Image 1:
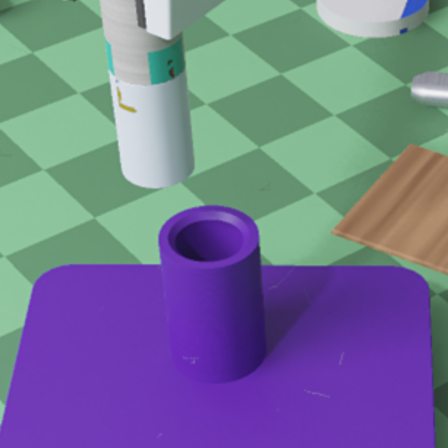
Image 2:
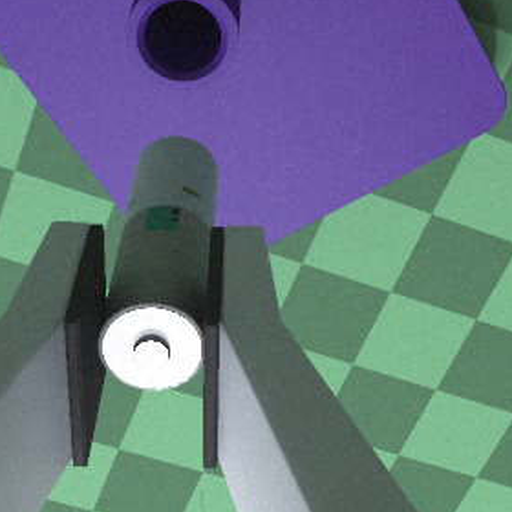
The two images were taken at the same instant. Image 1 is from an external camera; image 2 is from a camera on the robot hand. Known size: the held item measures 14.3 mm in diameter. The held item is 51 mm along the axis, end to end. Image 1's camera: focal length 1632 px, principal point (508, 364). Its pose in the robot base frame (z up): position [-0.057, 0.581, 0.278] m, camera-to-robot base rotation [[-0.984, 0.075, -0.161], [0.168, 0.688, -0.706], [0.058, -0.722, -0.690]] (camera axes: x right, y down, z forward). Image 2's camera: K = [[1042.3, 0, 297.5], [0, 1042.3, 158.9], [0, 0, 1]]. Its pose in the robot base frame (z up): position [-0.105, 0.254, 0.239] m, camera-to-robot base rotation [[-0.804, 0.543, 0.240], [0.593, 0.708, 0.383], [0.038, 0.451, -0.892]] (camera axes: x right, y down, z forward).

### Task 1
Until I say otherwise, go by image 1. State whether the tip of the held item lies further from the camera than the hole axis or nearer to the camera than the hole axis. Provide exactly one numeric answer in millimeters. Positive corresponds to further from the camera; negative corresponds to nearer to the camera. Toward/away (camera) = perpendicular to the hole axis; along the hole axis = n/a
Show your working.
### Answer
Image 1: tip at (158, 167), hole at (208, 236)
Image 2: tip at (177, 172), hole at (182, 39)
Let g be the gap along the axis, d the offset away from image 1's camera, and s the offset to the right in image 1
s ≈ -8.8 mm
In image 1 it looks 14.3 mm out along the axis: 0.78 g + 0.63 d + 0.01 s = 14.3
In image 2 it looks 22.8 mm out along the axis: 0.35 g - 0.6 d - 0.72 s = 22.8
Solving: g = 27.6 mm, d = -11.3 mm
So: -11.3
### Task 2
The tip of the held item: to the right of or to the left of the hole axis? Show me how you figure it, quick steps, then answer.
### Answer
Tip at (158, 167), hole at (208, 236)
Gap along the axis ≈ 27.7 mm
Pushed straight in, it lands at (170, 273)
Its miss has a component of 41.7 px to the left
Scale that way ≈ 4.76 px/mm
Offset = 41.7 / 4.76 = 8.8 mm
So: left
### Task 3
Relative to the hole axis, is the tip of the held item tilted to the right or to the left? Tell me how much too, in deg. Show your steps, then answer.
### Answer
Tip at (158, 167)
30 mm back along its center line: (144, 38)
If it were straight, that would be at (144, 38)
The difference has a component of 0.0 px to the left
At about 5.47 px/mm, that's 0.0 / 5.47 = 0.0 mm
Its tail end leans asin(0.0 / 30) = 0° that way
So: 0°
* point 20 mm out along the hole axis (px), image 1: (202, 161)
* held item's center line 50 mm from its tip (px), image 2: (152, 348)
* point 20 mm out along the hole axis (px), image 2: (175, 79)
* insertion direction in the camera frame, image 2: [-0.04, -0.45, 0.89]
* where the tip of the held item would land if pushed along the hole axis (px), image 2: (186, 107)
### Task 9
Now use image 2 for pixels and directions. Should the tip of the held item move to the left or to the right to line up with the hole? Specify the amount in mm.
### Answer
left, 2.8 mm
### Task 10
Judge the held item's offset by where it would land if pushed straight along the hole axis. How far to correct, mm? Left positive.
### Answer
2.8 mm
